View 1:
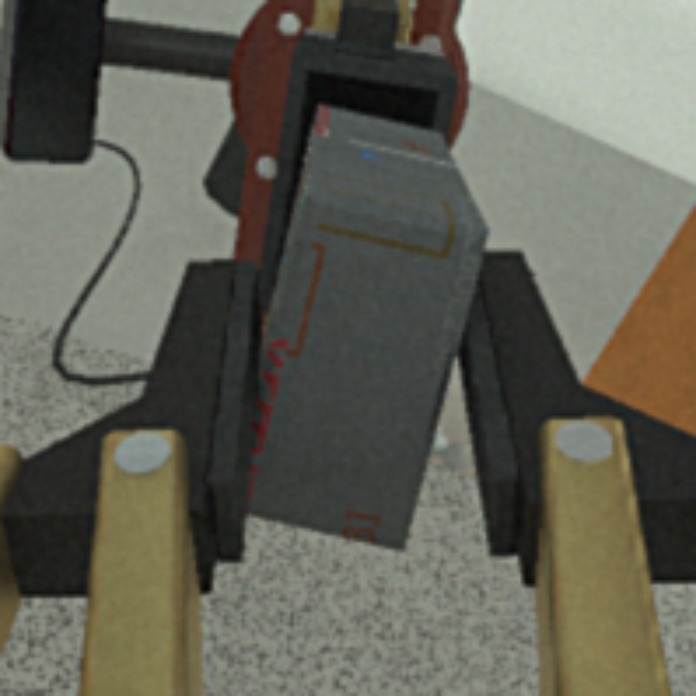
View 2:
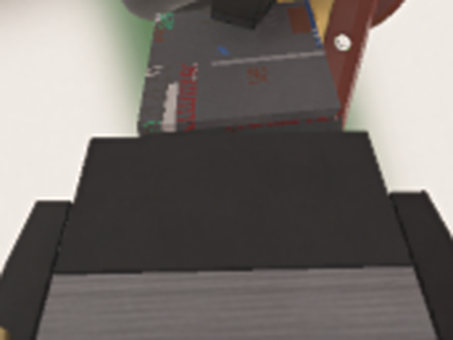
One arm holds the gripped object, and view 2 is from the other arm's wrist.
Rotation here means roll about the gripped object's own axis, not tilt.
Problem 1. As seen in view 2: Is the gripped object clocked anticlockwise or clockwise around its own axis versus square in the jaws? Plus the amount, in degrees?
Anticlockwise, 16°
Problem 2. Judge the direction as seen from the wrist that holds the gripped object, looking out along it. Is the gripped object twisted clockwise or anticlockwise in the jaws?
Clockwise
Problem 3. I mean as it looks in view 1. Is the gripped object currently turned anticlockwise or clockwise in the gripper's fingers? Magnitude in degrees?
Clockwise, 16°
